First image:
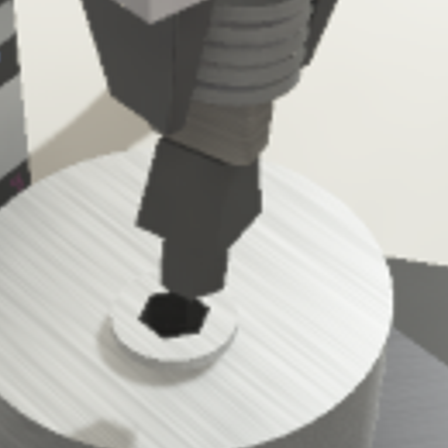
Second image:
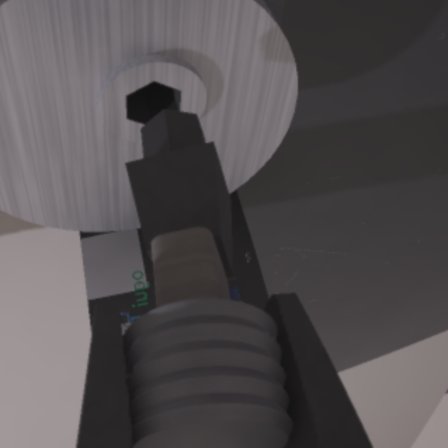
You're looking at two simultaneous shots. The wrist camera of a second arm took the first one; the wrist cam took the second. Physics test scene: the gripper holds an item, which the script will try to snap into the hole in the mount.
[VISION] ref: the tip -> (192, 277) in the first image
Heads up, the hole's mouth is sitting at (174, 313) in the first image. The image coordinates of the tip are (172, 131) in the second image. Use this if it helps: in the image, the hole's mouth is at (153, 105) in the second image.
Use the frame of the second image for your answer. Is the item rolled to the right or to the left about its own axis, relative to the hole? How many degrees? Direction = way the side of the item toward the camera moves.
Left, 17°
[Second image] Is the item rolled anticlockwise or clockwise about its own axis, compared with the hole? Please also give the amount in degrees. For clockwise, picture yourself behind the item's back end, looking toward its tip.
Anticlockwise, 17°
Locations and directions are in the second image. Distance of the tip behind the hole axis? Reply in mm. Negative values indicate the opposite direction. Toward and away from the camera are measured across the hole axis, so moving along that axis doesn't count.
-5.8
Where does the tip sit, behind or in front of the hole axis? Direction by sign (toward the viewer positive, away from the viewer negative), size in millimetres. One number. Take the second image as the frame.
5.8
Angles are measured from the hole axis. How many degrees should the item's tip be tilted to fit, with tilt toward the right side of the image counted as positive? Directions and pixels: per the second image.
-5°
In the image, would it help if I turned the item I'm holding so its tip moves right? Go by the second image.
No
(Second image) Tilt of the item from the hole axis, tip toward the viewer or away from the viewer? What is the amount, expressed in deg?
Away, 2°
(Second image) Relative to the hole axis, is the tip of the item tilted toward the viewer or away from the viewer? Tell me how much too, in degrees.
Away, 2°
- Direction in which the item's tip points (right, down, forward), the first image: [-0.05, 0.70, 0.72]
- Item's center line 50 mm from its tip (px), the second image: (202, 360)
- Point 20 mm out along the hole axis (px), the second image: (170, 169)
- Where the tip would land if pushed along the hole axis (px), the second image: (159, 83)
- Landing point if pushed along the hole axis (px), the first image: (191, 333)
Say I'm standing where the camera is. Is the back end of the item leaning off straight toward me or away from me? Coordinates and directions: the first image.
Away
